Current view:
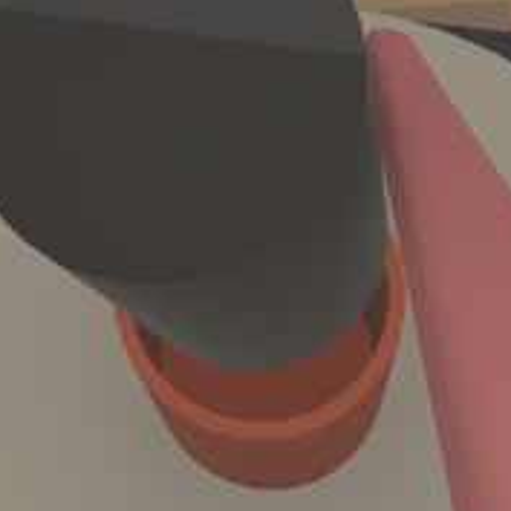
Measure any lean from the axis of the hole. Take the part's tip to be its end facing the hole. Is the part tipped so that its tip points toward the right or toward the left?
Its tip points toward the right.
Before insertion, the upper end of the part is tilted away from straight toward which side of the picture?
Left
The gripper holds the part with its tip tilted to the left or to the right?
The tip is tilted to the right.
